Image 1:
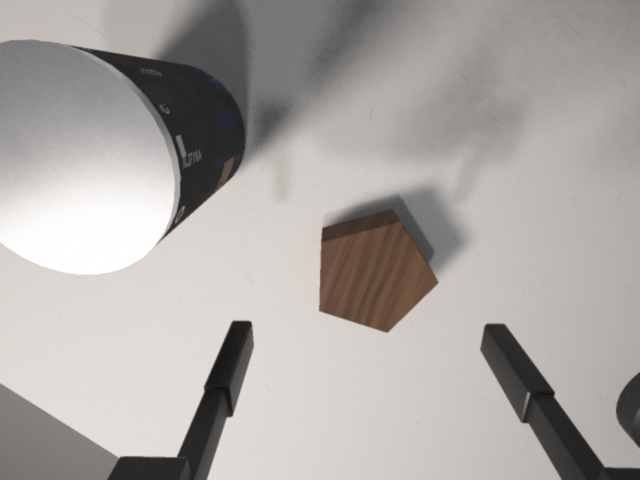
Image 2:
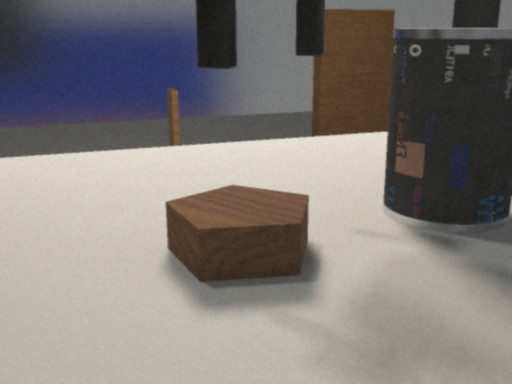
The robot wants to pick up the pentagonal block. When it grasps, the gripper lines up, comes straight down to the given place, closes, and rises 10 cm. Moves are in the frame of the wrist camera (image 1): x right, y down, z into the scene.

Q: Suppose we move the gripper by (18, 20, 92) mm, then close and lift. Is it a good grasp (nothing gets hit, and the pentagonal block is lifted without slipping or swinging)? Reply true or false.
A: false
